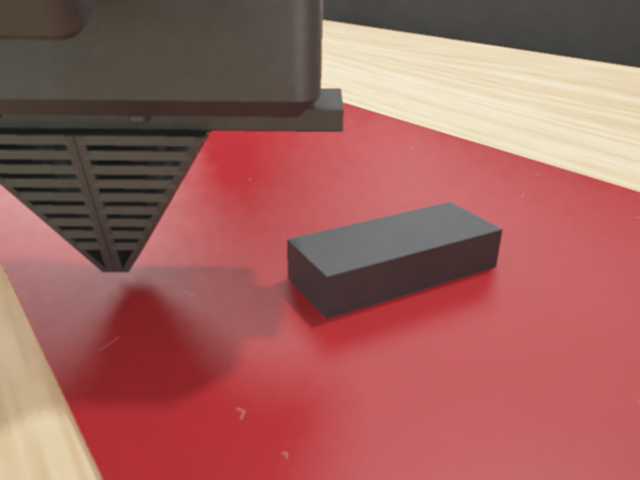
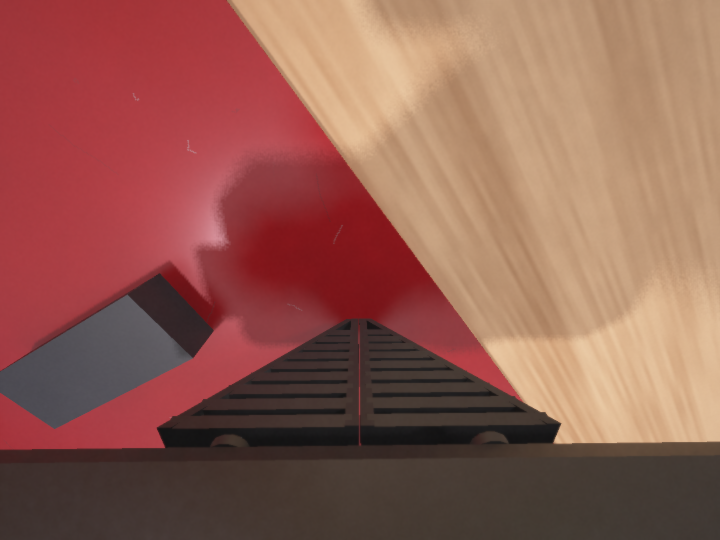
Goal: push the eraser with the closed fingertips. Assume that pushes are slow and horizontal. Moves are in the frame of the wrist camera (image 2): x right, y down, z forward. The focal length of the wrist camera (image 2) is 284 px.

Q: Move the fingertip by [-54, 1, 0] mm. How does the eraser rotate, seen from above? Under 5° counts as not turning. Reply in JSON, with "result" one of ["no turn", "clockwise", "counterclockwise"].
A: {"result": "no turn"}
